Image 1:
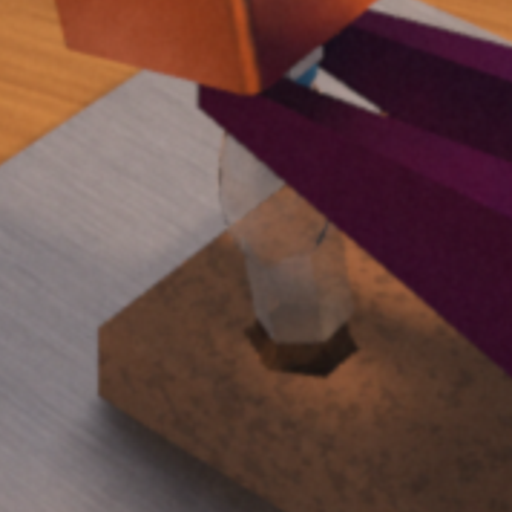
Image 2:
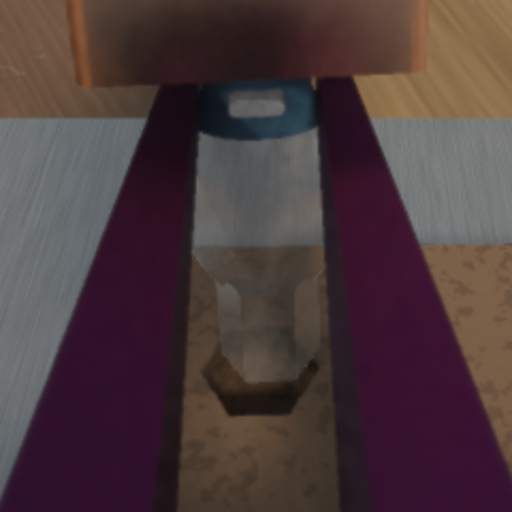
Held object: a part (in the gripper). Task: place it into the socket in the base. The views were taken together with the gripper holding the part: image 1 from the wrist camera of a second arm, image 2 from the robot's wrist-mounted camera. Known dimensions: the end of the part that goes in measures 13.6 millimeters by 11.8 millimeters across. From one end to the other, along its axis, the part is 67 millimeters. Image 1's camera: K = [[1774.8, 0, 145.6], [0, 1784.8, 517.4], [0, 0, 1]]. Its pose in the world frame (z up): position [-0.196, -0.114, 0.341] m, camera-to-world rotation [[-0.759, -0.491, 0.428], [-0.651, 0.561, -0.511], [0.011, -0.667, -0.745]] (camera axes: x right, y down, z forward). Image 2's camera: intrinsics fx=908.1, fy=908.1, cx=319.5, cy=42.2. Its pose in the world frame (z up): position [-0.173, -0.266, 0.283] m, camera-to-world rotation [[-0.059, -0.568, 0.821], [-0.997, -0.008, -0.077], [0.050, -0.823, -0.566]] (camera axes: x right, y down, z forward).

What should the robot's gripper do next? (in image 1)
Swing the part's upper end 12.6 degrees right and 4.3 degrees towards the camera, pivoting on its tip. Shift the part 2 mm towards the camera. Then push it straight in.
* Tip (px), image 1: (305, 317)
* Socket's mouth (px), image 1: (302, 338)
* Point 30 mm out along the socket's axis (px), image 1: (320, 160)
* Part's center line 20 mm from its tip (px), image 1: (284, 194)
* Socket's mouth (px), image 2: (259, 368)
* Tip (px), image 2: (271, 352)
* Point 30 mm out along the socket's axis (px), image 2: (262, 212)
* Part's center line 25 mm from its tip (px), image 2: (262, 194)
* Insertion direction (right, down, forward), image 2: [-0.05, 0.82, 0.57]
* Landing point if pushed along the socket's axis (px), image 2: (270, 362)
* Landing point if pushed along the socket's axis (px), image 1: (303, 329)

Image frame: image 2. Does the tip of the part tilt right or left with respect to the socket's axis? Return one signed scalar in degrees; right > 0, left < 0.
3.7

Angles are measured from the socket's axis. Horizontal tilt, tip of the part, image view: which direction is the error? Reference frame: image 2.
Right
